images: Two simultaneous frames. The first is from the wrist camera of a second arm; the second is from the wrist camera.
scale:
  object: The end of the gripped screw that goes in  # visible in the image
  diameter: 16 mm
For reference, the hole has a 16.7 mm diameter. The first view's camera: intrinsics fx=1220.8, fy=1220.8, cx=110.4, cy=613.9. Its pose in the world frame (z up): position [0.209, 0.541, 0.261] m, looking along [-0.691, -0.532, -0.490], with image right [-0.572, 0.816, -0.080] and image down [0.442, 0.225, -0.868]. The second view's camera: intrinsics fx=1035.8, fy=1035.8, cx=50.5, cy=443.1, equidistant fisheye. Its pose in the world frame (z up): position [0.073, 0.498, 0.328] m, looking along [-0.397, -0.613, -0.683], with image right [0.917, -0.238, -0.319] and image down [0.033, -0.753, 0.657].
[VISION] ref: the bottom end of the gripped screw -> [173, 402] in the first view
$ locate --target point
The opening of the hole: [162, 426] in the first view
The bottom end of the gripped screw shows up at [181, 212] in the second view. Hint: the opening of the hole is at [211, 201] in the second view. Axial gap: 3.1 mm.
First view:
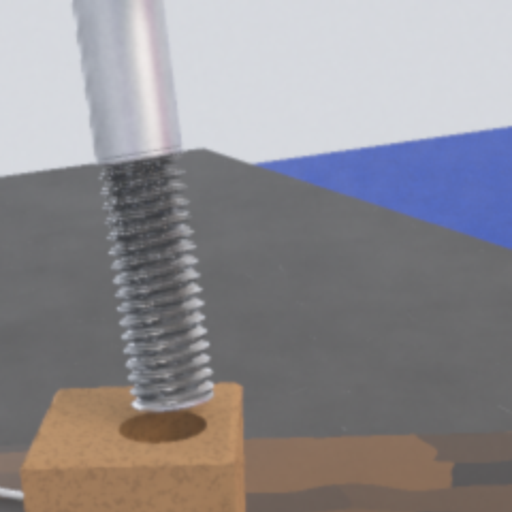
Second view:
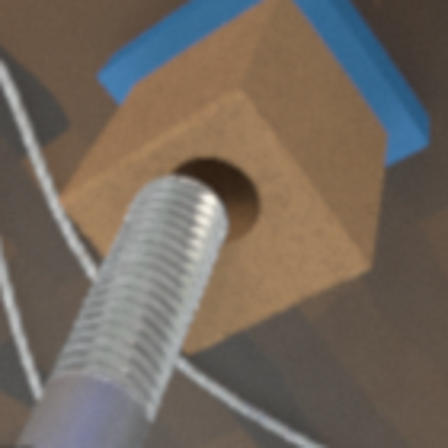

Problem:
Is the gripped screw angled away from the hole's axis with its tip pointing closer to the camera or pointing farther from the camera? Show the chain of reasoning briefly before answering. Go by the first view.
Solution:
If it were straight, the gripped screw would be seen about 70° from end-on
It's seen about 78° from end-on
Its tail end leans 78 - 70 = 8° farther from the camera, so its tip points closer to the camera
=> closer
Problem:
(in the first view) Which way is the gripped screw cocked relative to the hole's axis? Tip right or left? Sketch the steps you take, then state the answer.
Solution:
Tip at [173, 402]
50 mm back along its center line: [134, 120]
If it were straight, that would be at [157, 120]
The difference has a component of 23.8 px left
At about 5.84 px/mm, that's 23.8 / 5.84 = 4.1 mm
Its tail end leans asin(4.1 / 50) = 5° that way, so its tip points right
=> right
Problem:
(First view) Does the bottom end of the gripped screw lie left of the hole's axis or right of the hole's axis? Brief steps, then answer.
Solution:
Tip at [173, 402], hole at [162, 426]
Gap along the axis ≈ 3.1 mm
Pushed straight in, it lands at [174, 418]
Its miss has a component of 12.4 px right
Scale that way ≈ 5.31 px/mm
Offset = 12.4 / 5.31 = 2.3 mm
=> right
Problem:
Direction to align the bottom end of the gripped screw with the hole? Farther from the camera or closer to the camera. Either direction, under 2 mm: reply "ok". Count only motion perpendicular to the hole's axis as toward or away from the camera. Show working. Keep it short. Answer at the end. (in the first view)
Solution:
The first view: tip at [173, 402], hole at [162, 426]
The second view: tip at [181, 212], hole at [211, 201]
Let g be the gap along the axis, d the offset away from the first view's camera, and s the offset to the right in the first view
s ≈ 2.3 mm
In the first view it looks 4.3 mm out along the axis: 0.93 g + 0.36 d = 4.3
In the second view it looks 3.7 mm out along the axis: 0.52 g + 0.76 d - 0.39 s = 3.7
Solving: g = 3.1 mm, d = 3.9 mm
=> closer
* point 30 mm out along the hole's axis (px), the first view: [152, 265]
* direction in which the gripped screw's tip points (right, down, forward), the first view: [0.16, 0.92, 0.36]
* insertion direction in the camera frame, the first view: [0.08, 0.87, 0.49]
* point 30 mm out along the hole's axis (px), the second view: [170, 300]
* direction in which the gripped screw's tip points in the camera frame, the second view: [0.35, -0.76, 0.56]
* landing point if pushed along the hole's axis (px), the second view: [185, 203]
